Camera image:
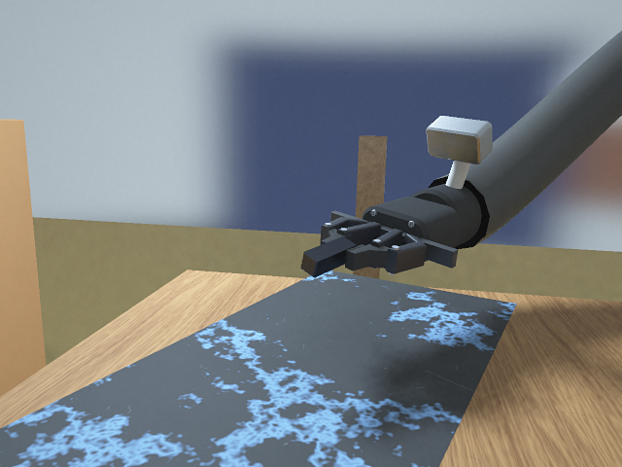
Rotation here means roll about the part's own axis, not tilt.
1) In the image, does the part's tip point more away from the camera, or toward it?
toward
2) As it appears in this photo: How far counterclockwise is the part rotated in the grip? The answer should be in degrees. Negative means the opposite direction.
-12.0
